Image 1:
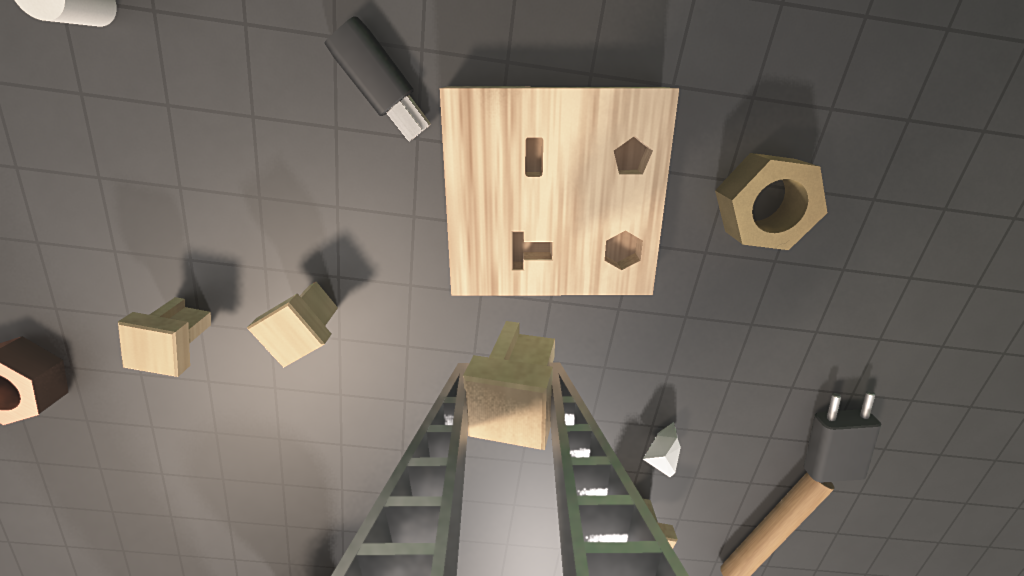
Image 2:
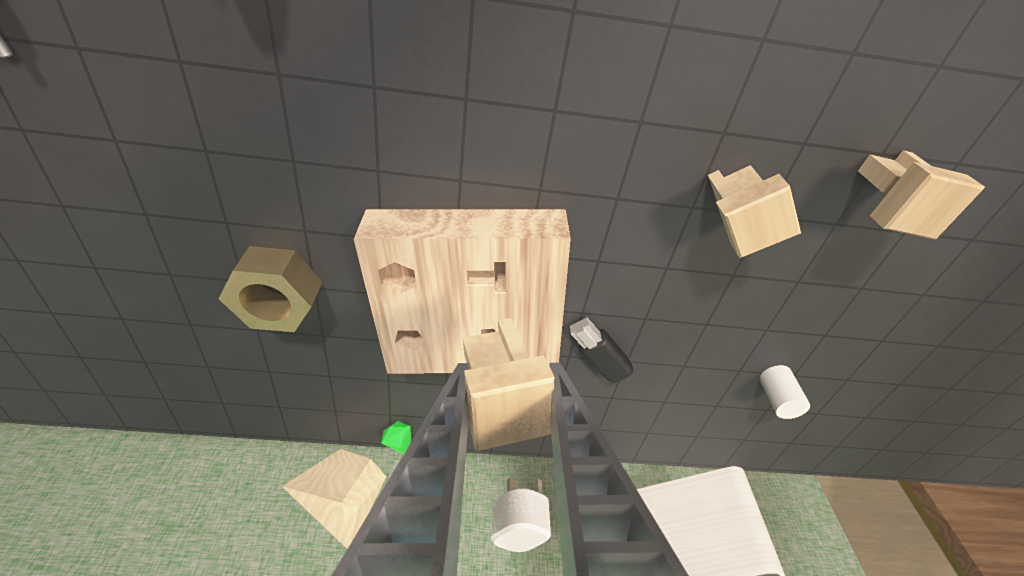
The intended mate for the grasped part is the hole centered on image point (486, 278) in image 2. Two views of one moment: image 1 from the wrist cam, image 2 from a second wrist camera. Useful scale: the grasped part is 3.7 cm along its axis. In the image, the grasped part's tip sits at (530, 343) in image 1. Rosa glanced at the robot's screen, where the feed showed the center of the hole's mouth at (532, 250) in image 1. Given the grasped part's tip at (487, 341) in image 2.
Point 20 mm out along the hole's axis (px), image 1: (534, 266)
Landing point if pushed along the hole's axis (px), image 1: (525, 283)
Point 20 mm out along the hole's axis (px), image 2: (484, 306)
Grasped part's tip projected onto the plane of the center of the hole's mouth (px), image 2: (491, 250)
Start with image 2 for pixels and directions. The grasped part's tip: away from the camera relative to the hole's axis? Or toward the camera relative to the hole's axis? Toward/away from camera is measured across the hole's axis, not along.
Toward
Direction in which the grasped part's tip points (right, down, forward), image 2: [-0.26, -0.54, 0.80]
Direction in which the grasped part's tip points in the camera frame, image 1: [0.24, -0.50, 0.83]
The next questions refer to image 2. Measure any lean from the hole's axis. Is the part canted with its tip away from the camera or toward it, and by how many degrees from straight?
Tip away from the camera, 7.7°
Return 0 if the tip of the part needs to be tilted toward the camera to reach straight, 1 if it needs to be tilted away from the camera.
0
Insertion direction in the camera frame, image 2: [-0.01, -0.66, 0.76]
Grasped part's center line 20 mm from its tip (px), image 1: (517, 378)
